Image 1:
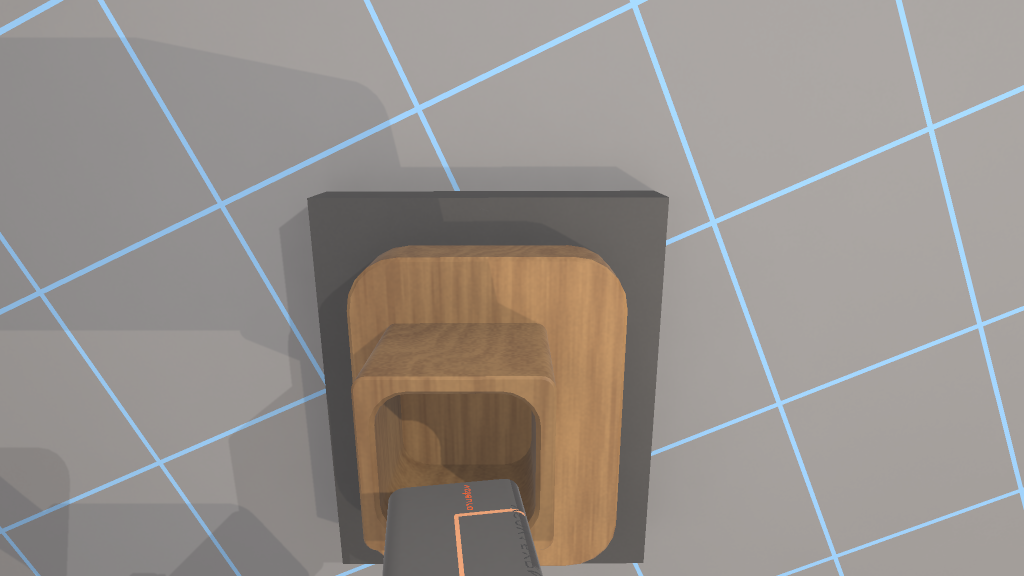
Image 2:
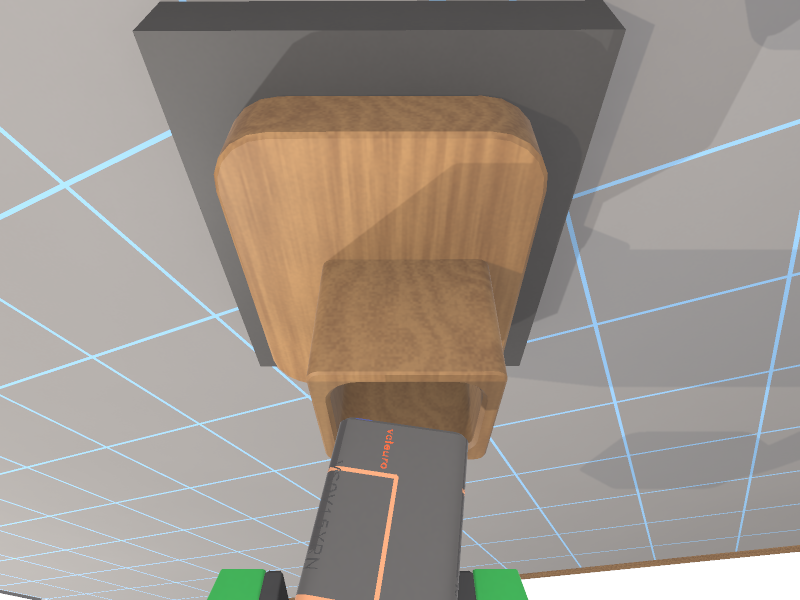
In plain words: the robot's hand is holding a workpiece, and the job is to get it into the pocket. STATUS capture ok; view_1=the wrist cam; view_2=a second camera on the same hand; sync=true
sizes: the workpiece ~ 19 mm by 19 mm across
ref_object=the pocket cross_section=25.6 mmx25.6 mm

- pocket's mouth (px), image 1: (456, 468)
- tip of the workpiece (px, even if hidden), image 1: (455, 536)
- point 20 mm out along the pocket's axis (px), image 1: (441, 558)
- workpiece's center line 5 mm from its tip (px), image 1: (457, 560)
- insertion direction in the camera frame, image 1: [0.00, -0.27, 0.96]
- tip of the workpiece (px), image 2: (403, 450)
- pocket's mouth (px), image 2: (406, 422)
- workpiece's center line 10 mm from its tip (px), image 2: (393, 516)
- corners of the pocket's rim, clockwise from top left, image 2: (326, 384), (487, 384), (470, 453), (340, 453)
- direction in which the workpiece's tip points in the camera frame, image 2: [0.15, -0.75, 0.65]
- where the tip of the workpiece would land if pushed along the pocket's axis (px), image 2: (403, 405)
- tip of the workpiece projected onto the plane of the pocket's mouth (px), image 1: (460, 502)
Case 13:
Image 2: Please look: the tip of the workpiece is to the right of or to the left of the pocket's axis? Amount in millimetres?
0.5 mm left
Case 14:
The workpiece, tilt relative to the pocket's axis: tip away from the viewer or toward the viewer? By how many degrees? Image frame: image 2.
0°
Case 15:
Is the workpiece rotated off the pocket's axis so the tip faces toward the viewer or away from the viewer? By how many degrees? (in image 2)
0°
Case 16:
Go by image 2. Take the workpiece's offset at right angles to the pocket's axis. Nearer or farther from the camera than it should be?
nearer
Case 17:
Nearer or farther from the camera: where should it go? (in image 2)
farther
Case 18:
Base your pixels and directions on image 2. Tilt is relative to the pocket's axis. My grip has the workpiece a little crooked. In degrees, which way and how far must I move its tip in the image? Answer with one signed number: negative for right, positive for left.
9°
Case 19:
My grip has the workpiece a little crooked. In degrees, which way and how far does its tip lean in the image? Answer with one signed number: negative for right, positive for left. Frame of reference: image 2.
-9°
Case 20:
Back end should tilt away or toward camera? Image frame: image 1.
away
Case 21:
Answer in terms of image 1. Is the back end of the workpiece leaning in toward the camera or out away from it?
toward
